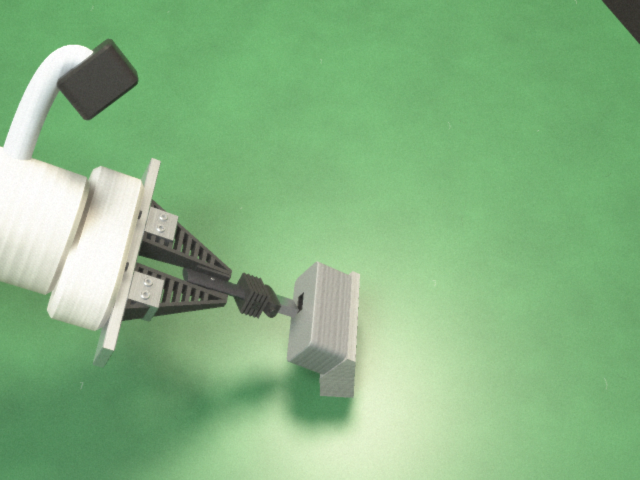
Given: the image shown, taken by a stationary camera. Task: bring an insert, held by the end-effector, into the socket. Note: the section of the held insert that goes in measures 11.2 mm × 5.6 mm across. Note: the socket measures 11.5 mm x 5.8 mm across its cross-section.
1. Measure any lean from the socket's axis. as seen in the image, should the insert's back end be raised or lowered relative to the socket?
it should be raised.
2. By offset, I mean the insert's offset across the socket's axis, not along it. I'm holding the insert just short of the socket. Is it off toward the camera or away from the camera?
It's off toward the camera.
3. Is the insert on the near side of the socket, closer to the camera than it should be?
Yes
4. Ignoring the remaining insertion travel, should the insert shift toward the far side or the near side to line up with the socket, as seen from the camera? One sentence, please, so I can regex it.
It should shift toward the far side.
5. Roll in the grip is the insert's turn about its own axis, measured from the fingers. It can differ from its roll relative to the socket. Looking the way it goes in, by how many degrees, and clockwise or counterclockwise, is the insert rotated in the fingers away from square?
It's rotated 31° counterclockwise away from square.
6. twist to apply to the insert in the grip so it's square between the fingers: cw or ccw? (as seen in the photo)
cw
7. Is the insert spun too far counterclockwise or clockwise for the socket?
Counterclockwise
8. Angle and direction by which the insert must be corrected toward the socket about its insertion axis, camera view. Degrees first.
31° clockwise
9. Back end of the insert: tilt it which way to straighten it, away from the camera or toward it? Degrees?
Away from the camera, 6°
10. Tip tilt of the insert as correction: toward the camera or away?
As correction, the tip should be tilted 6° toward the camera.
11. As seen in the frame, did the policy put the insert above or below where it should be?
Below
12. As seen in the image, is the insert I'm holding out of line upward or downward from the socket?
downward
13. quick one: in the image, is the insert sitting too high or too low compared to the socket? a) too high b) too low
b
